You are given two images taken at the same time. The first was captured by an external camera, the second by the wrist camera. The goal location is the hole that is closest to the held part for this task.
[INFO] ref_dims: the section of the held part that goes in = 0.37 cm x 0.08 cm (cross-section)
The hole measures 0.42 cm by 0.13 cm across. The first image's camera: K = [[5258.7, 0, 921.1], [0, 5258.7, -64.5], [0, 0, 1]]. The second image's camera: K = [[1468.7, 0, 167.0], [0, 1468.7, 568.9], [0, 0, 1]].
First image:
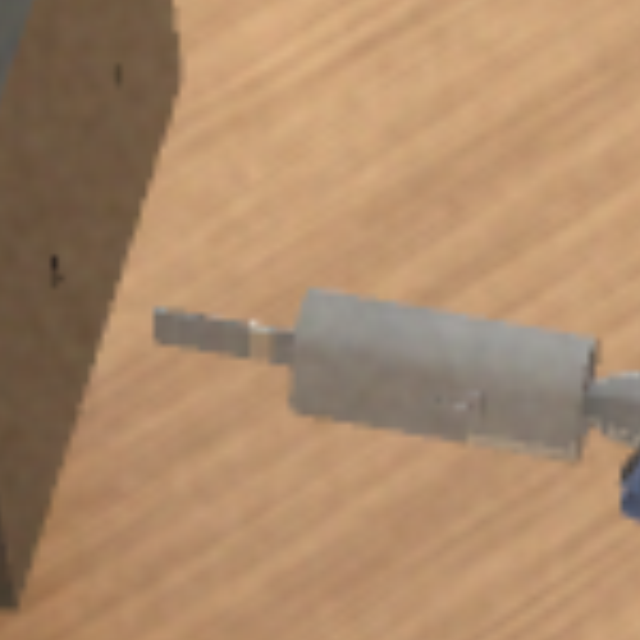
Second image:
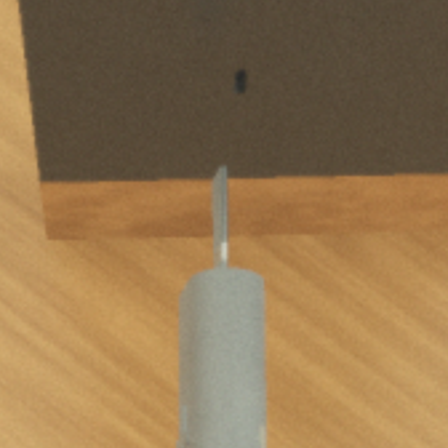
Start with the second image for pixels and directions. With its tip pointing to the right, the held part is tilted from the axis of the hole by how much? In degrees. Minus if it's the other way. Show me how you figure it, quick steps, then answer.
Tip at x=219, y=174
20 mm back along its center line: x=221, y=361
If it were straight, that would be at x=229, y=356
The difference has a component of 8.4 px to the left
At about 10.15 px/mm, that's 8.4 / 10.15 = 0.8 mm
Its tail end leans asin(0.8 / 20) = 2° that way, so its tip points to the right
Final answer: +2

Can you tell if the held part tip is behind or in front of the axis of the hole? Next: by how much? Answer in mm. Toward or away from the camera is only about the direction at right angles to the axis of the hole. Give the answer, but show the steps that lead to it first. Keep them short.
The second image: tip at x=219, y=174, hole at x=240, y=81
The first image: tip at x=154, y=324, hole at x=55, y=270
Let g be the gap along the axis, d the offset away from the second image's camera, and s the offset to the right in the second image
s ≈ -2.6 mm
In the second image it looks 8.8 mm out along the axis: 0.84 g + 0.55 d + 0.01 s = 8.8
In the first image it looks 3.6 mm across the axis (down is positive): 0.56 d - 0.83 s = 3.6
Solving: g = 8.8 mm, d = 2.6 mm
Final answer: 2.6 mm behind

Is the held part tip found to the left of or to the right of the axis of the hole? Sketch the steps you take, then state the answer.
Tip at x=219, y=174, hole at x=240, y=81
Gap along the axis ≈ 8.8 mm
Pushed straight in, it lands at x=215, y=97
Its miss has a component of 25.8 px to the left
Scale that way ≈ 9.78 px/mm
Offset = 25.8 / 9.78 = 2.6 mm
Final answer: left
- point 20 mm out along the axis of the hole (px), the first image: x=288, y=296
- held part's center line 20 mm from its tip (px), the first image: x=387, y=365
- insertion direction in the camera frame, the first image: [-0.99, -0.10, 0.08]
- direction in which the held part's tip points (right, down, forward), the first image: [-0.98, -0.17, 0.07]
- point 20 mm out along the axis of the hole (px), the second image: x=251, y=261
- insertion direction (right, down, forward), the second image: [-0.04, -0.97, 0.26]
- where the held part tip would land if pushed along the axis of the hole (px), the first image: x=52, y=313

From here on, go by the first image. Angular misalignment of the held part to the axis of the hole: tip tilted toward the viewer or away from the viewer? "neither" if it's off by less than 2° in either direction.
neither
